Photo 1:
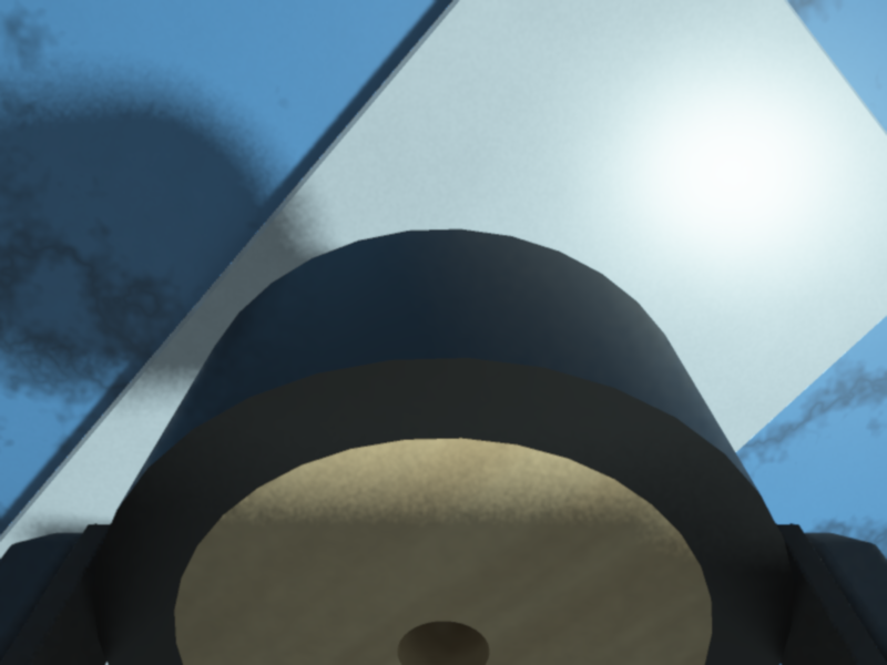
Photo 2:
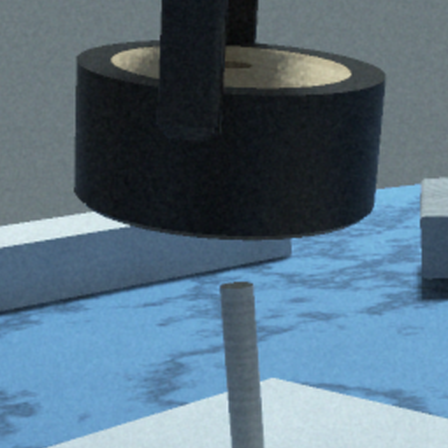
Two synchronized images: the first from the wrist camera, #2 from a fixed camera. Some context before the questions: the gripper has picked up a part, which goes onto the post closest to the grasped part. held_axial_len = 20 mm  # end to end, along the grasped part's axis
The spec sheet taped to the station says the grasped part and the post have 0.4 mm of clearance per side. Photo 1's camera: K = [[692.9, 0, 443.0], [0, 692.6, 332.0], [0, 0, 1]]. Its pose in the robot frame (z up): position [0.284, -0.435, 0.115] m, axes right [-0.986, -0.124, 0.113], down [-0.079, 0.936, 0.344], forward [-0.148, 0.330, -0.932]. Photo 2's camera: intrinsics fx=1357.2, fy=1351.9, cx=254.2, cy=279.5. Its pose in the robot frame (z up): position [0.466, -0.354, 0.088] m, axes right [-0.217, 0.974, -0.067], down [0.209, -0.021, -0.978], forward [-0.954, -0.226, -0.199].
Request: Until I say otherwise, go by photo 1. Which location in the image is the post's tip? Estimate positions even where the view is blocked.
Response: (477, 390)
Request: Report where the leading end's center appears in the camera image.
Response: (443, 459)
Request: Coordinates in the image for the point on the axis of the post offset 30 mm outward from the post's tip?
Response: (546, 572)
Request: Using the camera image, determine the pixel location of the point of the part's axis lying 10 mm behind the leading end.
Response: (443, 541)
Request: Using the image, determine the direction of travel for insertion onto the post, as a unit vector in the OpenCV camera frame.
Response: [-0.11, -0.34, 0.93]
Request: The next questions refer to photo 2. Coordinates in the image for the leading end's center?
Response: (224, 197)
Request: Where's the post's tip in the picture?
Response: (236, 285)
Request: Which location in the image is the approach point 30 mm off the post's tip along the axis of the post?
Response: (222, 89)
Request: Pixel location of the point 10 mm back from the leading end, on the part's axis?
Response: (228, 131)
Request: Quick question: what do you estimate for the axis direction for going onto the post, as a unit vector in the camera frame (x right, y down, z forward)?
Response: [0.07, 0.98, 0.20]
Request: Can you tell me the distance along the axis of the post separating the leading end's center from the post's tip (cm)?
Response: 1.4
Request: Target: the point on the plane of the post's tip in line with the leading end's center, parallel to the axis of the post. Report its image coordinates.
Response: (231, 292)
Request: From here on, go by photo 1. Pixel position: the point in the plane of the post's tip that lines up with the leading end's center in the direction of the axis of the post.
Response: (428, 391)
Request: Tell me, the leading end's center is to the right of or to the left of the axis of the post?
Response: left
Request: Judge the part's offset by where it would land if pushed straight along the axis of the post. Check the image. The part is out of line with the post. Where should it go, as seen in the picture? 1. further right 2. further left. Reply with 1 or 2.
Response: 1
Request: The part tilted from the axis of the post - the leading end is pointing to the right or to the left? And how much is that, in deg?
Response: 8 degrees right
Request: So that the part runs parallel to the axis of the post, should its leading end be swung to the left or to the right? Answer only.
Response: left
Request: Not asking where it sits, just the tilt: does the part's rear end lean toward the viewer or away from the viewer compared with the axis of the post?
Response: away
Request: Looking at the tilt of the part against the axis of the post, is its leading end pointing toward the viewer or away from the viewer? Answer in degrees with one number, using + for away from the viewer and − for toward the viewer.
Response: -6
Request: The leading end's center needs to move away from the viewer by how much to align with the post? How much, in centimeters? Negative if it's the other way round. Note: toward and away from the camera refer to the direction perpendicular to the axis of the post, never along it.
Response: 0.2
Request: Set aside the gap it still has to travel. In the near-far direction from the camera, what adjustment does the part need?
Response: Move it farther from the camera.
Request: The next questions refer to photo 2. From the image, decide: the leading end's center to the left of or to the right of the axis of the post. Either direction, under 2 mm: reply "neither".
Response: neither
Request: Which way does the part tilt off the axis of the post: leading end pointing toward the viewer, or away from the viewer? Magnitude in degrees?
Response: 7 degrees away
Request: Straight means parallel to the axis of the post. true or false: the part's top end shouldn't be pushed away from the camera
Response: false
